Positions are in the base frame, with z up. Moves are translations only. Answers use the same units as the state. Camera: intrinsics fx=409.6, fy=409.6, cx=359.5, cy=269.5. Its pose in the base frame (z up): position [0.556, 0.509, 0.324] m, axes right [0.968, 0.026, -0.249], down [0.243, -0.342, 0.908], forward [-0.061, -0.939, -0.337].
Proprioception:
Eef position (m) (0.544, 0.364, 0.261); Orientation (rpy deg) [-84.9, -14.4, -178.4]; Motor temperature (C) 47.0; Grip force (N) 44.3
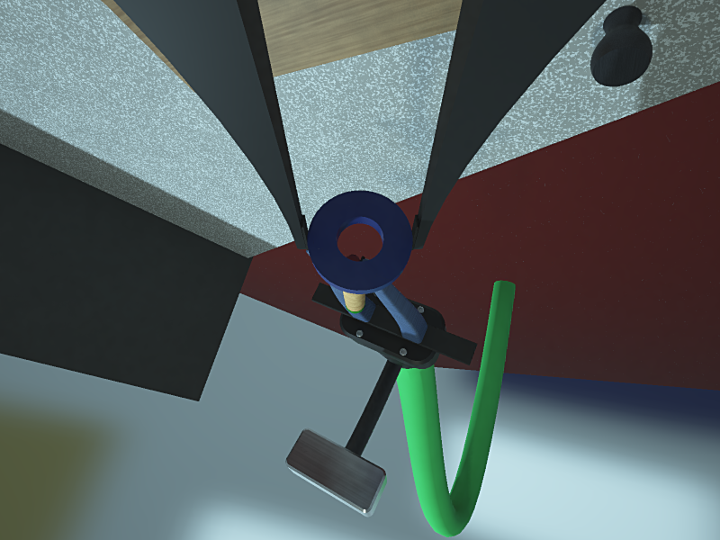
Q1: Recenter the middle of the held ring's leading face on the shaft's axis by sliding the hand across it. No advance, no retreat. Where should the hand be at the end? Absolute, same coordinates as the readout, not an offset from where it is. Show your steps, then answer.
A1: Now at (0.544, 0.364, 0.261)
Move by (-0.002, 0.000, 0.005)
x: 0.544 - 0.002 = 0.542
y: 0.364 + 0.000 = 0.364
z: 0.261 + 0.005 = 0.266
=> (0.542, 0.364, 0.266)
